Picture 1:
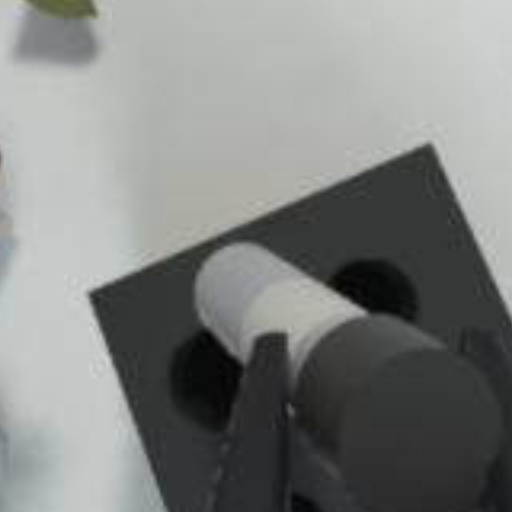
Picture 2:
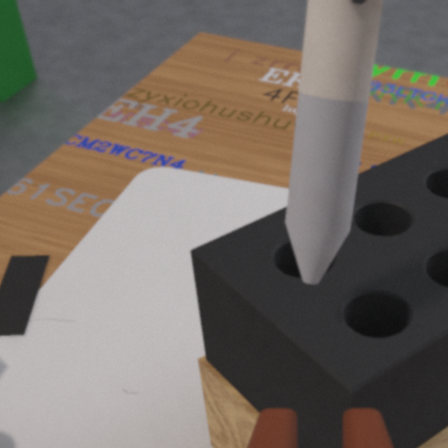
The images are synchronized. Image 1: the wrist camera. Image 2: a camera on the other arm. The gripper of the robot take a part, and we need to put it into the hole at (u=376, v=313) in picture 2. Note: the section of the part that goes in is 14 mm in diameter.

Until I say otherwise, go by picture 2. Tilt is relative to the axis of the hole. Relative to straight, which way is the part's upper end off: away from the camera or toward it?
Its upper end is off away from the camera.
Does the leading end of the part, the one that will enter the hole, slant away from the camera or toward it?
toward
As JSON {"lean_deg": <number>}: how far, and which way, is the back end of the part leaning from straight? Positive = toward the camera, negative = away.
{"lean_deg": -21}
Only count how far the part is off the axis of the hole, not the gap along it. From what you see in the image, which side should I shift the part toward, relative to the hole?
The right
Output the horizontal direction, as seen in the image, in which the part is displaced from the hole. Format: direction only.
left
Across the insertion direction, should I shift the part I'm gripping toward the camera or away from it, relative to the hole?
I should shift it away from the camera.
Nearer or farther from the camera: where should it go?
farther
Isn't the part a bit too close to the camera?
Yes
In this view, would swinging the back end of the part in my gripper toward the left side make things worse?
No
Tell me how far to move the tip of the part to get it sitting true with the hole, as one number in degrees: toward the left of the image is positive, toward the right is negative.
-5°
